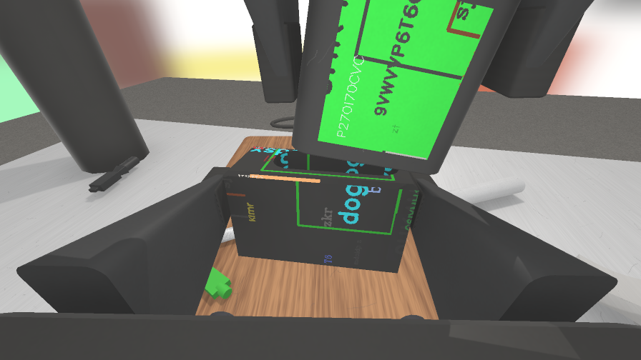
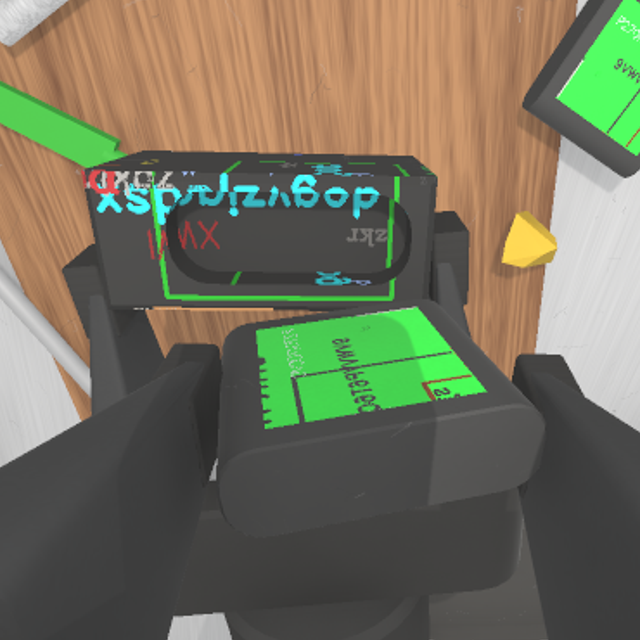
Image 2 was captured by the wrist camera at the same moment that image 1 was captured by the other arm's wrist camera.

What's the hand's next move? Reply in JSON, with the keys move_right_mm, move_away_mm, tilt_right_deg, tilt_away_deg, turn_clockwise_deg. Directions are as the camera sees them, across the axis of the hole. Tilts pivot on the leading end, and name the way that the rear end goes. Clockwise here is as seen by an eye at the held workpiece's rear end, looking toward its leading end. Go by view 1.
{"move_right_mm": -11.1, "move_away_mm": 19.6, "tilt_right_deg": -9, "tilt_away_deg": 0, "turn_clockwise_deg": 6}

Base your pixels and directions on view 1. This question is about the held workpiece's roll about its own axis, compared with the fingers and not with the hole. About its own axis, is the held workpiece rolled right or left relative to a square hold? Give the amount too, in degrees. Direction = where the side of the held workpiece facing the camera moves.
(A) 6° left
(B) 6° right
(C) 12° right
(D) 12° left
B

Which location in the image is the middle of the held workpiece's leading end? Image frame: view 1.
(364, 155)

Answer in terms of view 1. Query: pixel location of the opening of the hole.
(335, 161)

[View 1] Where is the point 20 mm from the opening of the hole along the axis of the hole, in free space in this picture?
(337, 116)

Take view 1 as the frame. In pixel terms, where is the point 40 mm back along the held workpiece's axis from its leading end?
(406, 13)

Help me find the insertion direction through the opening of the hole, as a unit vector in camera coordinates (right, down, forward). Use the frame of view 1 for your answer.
[-0.03, 0.88, 0.47]

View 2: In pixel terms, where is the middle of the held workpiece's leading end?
(337, 344)

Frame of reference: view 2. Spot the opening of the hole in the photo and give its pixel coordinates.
(290, 240)

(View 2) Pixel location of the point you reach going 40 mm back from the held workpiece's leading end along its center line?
(377, 443)

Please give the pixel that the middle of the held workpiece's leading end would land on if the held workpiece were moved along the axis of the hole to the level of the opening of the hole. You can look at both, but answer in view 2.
(337, 324)

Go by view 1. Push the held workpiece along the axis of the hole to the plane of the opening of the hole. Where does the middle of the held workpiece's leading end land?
(360, 185)

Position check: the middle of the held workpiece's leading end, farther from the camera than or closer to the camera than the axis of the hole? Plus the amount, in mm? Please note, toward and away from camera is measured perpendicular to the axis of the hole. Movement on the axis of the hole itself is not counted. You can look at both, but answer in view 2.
farther, 19 mm
